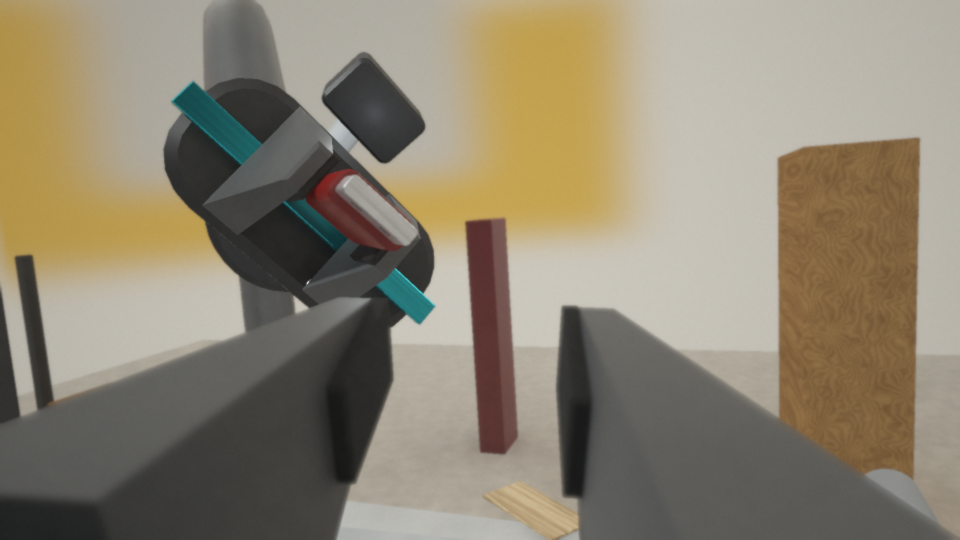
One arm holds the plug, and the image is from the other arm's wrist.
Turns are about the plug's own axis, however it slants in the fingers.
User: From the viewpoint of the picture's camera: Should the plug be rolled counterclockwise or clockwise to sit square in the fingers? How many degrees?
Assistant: 2° clockwise
